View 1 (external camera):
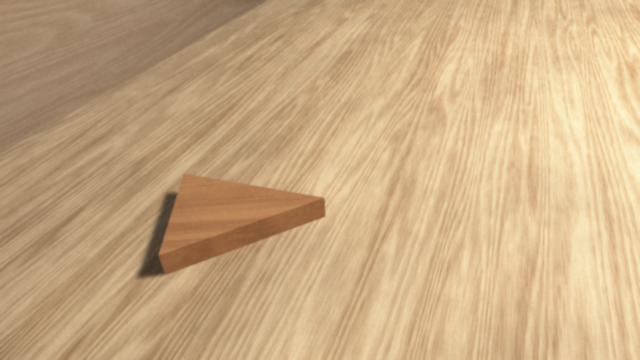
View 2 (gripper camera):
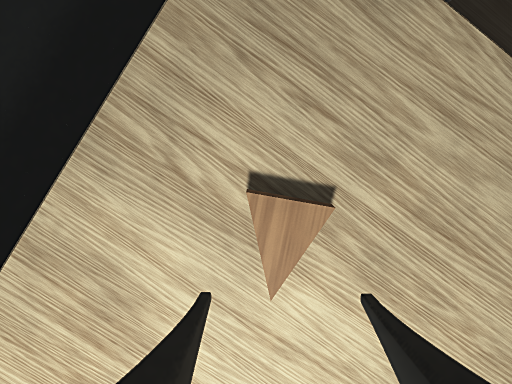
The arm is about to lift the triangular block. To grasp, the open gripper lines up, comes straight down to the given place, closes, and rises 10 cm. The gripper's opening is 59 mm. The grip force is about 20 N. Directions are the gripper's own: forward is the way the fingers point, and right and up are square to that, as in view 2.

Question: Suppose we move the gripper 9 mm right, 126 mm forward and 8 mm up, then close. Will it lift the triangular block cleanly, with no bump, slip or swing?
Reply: No.
